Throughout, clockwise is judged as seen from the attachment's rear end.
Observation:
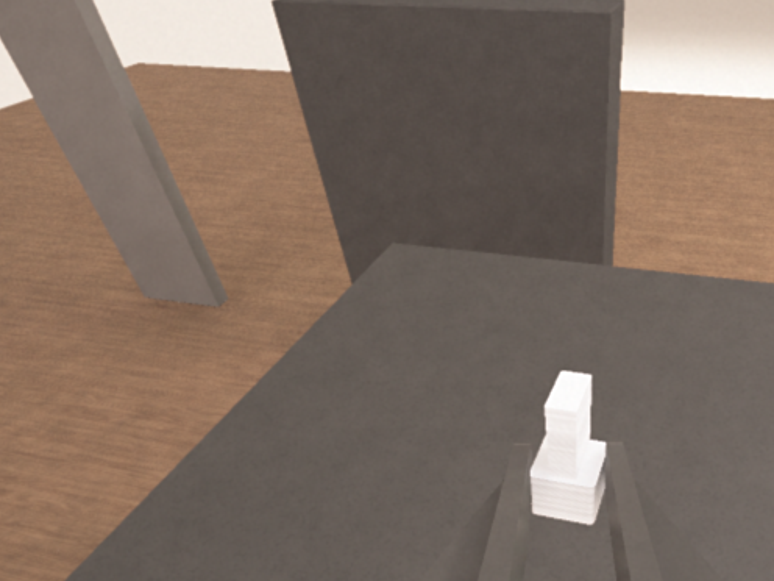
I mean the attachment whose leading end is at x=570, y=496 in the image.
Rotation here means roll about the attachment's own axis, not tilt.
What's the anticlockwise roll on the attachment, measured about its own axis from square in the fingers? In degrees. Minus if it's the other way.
-15
